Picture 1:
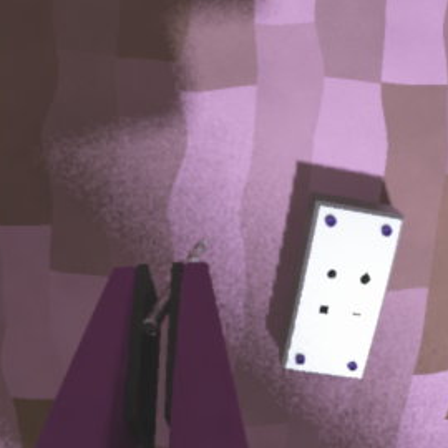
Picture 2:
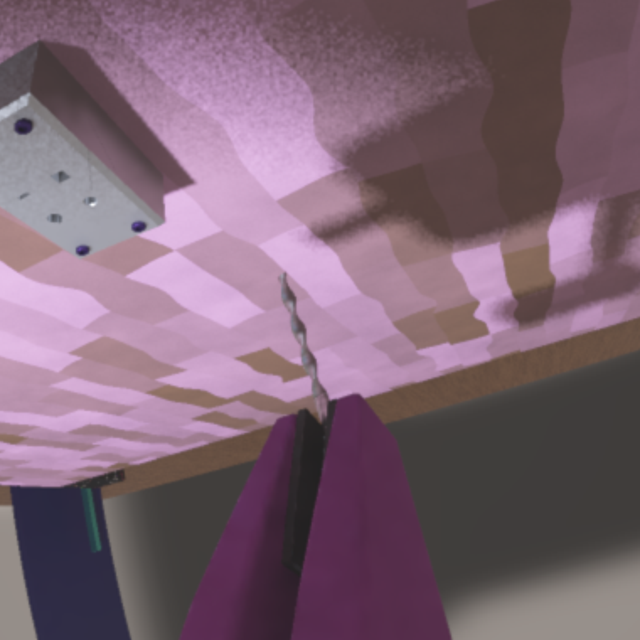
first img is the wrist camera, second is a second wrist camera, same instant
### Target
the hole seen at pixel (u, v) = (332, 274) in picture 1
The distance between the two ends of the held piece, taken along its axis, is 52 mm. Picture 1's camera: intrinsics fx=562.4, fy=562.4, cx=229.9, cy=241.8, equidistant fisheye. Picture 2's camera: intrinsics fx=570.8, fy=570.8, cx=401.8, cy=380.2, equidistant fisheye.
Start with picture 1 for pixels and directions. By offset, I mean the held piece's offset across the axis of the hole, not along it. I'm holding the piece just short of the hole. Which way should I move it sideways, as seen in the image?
Right.
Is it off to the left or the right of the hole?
left
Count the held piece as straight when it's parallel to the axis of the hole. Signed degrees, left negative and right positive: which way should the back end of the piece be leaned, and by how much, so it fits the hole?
+7.1°
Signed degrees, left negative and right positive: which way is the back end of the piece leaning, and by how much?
-7.1°
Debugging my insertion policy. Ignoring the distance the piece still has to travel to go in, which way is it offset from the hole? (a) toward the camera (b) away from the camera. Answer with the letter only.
a
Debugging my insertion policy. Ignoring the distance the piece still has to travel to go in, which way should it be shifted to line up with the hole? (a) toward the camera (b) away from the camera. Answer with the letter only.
b
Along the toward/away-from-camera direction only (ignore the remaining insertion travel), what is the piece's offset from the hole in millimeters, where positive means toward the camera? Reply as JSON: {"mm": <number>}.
{"mm": 26.1}
